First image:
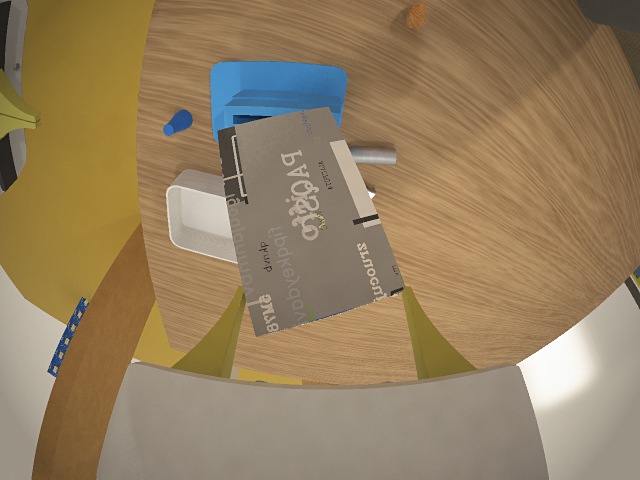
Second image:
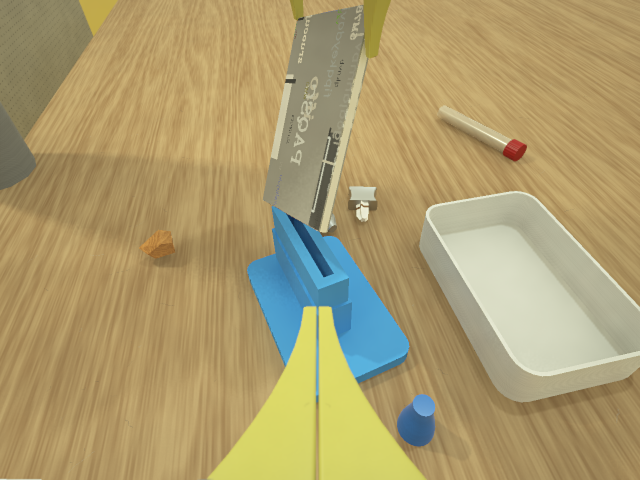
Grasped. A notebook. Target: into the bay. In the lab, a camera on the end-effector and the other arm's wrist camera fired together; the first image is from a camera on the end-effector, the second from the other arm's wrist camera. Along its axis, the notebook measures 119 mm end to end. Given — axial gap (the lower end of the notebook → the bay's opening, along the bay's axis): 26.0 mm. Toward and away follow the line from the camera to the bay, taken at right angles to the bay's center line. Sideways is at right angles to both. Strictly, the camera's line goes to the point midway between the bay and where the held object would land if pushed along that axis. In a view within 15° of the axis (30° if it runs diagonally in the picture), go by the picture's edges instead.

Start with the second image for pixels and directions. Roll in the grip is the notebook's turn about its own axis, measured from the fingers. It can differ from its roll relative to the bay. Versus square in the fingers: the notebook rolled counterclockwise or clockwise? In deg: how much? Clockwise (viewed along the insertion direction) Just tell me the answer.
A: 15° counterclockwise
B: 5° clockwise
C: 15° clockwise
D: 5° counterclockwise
B
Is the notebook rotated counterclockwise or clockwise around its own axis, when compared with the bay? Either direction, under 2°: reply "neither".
counterclockwise
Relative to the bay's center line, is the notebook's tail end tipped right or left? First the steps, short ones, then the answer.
Tip at (291, 214)
50 mm back along its center line: (308, 135)
If it were straight, that would be at (284, 147)
The difference has a component of 25.0 px right
At about 1.74 px/mm, that's 25.0 / 1.74 = 14.4 mm
Its tail end leans asin(14.4 / 50) = 17° that way, so its tip points left
=> right
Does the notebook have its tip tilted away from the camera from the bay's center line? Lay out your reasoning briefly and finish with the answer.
If it were straight, the notebook would be seen about 48° from end-on
It's seen about 78° from end-on
Its tail end leans 78 - 48 = 30° away from the camera, so its tip points toward the camera
=> no
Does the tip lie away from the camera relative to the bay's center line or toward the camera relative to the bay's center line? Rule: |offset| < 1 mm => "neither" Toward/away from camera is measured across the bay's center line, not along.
toward
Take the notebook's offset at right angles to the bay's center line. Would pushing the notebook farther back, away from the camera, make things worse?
No
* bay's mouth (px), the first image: (279, 121)
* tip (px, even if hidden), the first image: (273, 119)
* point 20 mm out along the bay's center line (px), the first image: (274, 129)
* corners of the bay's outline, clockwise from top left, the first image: (232, 114), (329, 121), (328, 130), (233, 123)
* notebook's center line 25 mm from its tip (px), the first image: (282, 148)
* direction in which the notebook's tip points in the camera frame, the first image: [-0.29, -0.91, 0.30]
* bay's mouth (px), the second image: (306, 238)
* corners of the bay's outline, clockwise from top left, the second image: (283, 209), (292, 206), (334, 273), (323, 277)
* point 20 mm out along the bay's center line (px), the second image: (305, 217)
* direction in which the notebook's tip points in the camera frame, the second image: [-0.21, 0.95, 0.24]
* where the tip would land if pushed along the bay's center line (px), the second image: (294, 242)
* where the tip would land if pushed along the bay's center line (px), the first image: (280, 109)
